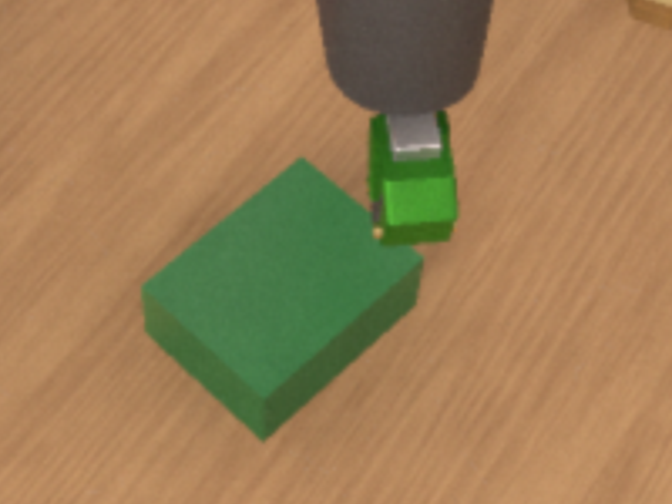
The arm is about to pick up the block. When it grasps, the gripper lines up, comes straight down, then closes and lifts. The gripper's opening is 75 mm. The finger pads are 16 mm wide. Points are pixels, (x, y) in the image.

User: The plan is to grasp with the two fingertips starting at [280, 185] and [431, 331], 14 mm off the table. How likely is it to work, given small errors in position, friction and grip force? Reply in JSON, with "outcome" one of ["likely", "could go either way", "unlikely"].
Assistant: {"outcome": "likely"}
